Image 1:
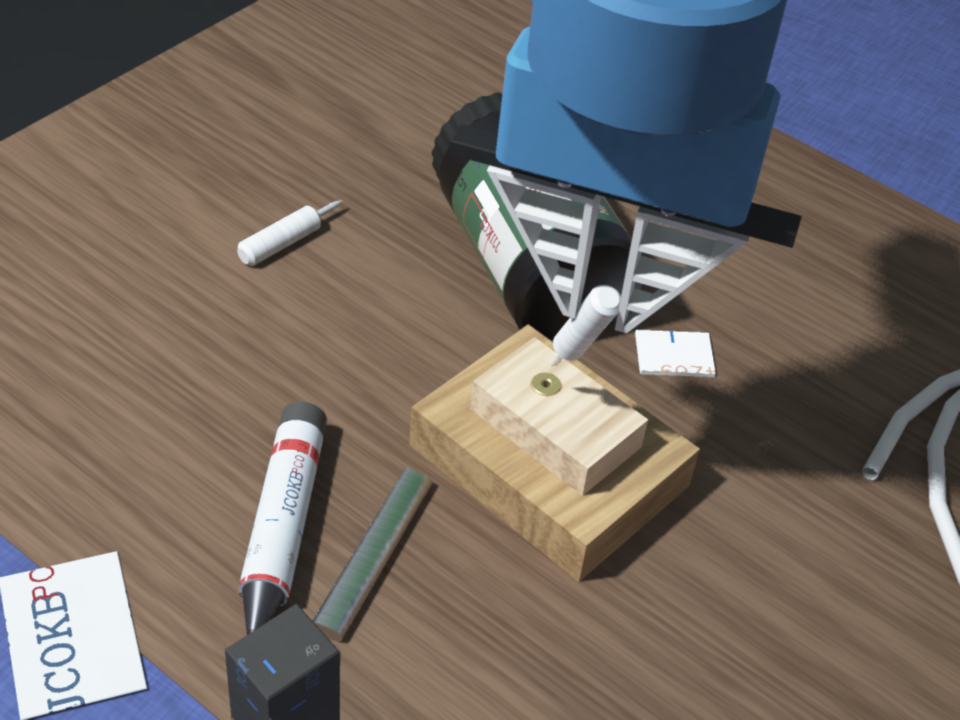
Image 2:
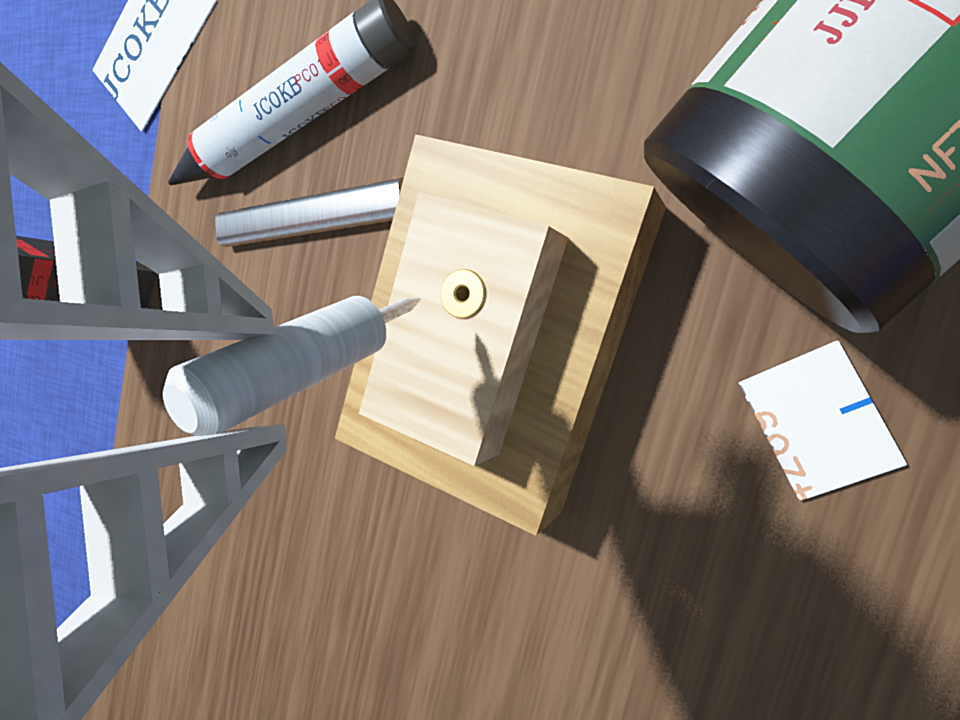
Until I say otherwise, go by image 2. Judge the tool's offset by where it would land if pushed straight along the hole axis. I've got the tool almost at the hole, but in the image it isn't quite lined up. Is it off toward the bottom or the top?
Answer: bottom
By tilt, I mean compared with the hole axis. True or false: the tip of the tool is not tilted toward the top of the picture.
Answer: False
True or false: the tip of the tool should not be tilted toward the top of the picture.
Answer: True
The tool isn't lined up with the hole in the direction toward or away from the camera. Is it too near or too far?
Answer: Too far
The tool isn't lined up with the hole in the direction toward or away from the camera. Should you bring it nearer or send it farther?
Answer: Nearer
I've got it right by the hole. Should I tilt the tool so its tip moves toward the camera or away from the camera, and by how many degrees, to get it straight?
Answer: Tip away from the camera, 7°
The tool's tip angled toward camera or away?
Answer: toward
